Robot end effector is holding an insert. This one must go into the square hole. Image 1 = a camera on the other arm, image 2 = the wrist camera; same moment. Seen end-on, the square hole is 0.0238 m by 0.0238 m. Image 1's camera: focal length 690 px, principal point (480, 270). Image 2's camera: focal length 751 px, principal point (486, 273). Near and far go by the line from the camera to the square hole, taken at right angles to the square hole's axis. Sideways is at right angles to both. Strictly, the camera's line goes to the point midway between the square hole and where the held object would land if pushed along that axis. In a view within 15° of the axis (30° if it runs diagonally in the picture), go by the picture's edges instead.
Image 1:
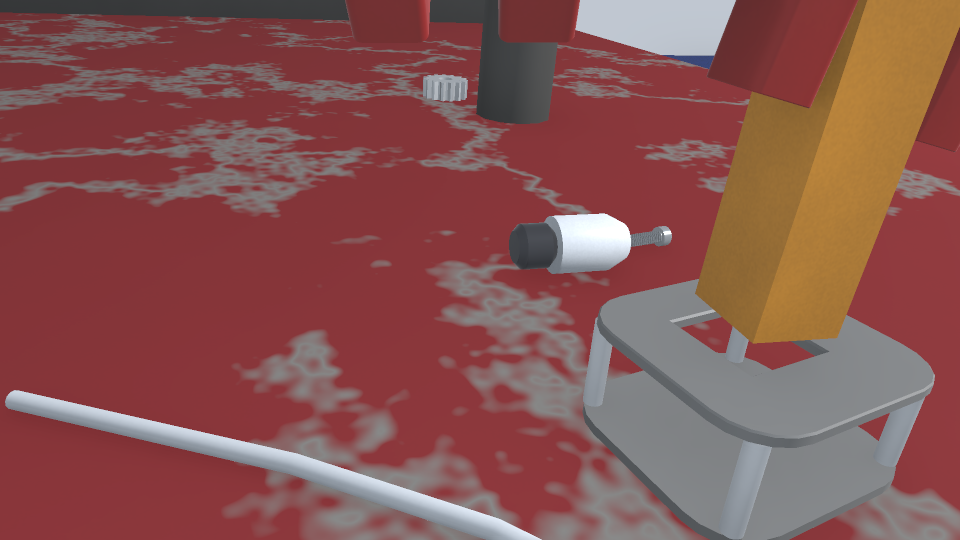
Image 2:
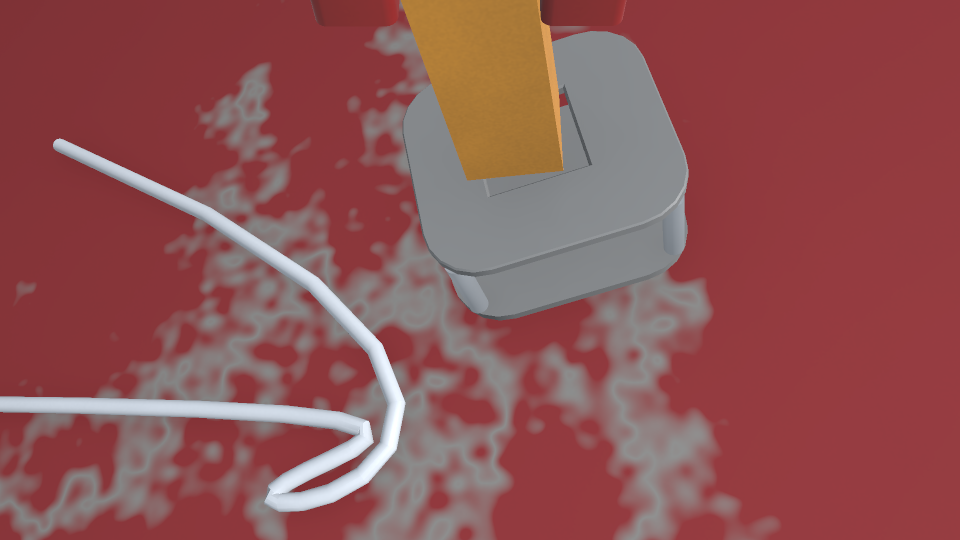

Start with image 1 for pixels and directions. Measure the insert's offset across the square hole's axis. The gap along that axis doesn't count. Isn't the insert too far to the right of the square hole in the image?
Yes
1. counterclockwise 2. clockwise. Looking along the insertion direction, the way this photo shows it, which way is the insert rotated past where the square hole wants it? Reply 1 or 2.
2
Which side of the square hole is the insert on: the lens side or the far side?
the lens side
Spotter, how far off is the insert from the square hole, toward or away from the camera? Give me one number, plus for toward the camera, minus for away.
+4.5 mm
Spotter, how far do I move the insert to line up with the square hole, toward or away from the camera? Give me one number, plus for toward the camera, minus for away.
-4.5 mm
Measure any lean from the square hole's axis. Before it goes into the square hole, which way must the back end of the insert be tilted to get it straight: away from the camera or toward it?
The back end must be tilted 1.7° toward the camera.
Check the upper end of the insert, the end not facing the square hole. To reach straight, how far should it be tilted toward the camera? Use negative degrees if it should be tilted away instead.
1.7°
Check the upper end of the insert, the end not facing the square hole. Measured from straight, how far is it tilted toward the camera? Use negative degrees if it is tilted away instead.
-1.7°
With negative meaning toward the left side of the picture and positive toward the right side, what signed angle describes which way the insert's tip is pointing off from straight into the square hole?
-2.4°
